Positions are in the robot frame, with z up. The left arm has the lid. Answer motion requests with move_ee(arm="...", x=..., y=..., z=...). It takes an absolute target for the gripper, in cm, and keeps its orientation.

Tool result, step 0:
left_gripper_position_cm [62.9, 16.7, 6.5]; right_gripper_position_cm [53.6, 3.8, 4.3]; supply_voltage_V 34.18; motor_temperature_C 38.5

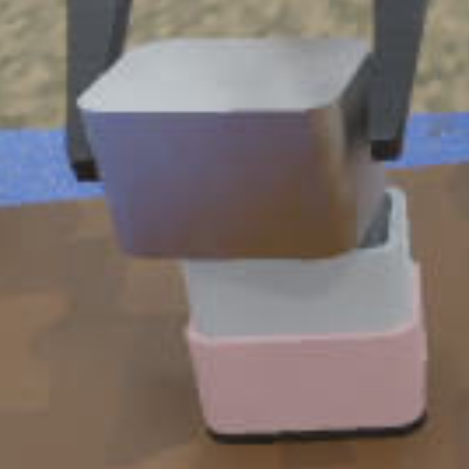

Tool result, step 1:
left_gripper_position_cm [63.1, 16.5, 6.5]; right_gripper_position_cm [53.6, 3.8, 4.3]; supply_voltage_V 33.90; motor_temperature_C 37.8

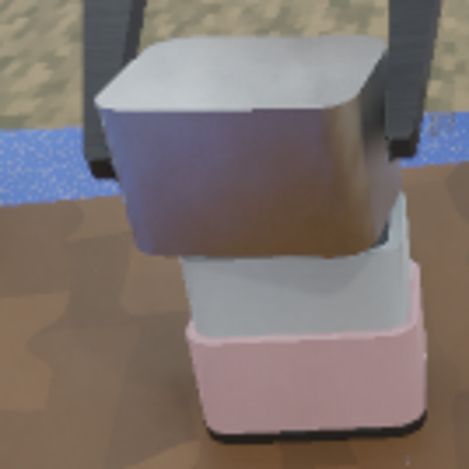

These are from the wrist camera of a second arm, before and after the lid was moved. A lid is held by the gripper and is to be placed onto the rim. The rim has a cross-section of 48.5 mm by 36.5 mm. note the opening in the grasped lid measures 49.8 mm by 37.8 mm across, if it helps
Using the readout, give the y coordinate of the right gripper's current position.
3.8
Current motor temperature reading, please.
37.8 C
